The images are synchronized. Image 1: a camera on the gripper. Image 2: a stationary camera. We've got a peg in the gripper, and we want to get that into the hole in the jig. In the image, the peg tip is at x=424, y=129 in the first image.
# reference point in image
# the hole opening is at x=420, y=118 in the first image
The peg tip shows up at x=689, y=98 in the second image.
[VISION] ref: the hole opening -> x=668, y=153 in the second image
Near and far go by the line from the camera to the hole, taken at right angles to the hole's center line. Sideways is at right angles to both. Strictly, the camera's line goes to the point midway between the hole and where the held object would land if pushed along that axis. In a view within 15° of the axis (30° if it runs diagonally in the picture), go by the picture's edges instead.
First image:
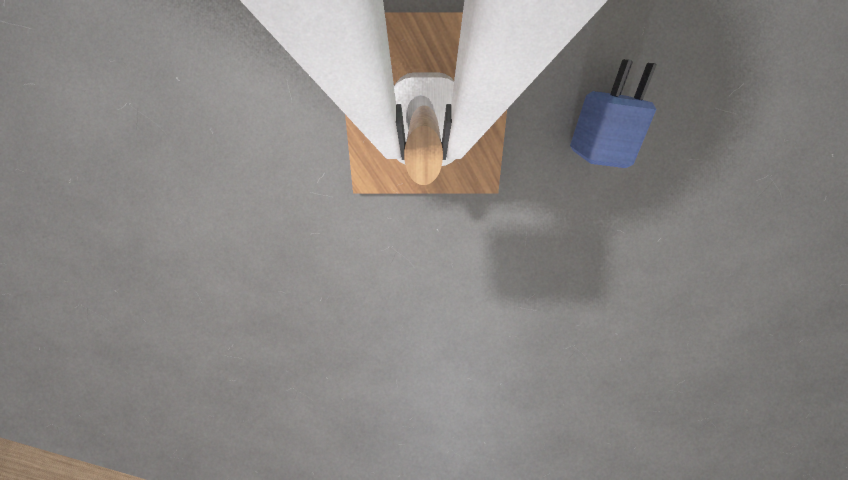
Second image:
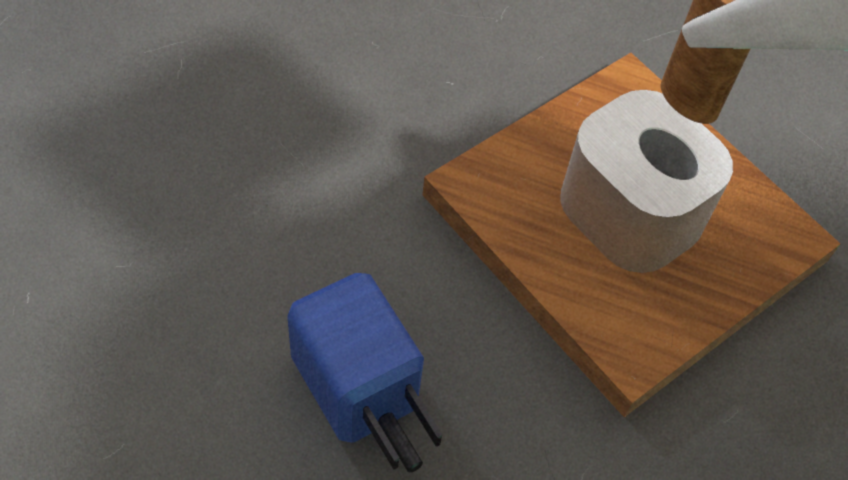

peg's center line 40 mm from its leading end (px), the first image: x=423, y=156
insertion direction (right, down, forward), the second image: [-0.06, 0.53, 0.85]
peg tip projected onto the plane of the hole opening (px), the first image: x=424, y=117
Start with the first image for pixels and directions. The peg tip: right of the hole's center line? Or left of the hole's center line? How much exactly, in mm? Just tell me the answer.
right, 1.6 mm
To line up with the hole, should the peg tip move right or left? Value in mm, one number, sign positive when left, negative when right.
1.6
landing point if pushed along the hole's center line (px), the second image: x=665, y=156
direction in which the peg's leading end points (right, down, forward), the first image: [0.01, -0.47, 0.88]
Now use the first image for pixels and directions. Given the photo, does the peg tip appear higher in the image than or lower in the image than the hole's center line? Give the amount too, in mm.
higher, 0.2 mm
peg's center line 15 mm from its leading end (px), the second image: x=705, y=61
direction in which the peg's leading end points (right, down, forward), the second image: [-0.07, 0.53, 0.85]
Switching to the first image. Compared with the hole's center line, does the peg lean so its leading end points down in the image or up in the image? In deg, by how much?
down, 0.4°
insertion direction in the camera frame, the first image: [0.00, -0.48, 0.88]
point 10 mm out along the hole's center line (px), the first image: x=420, y=122
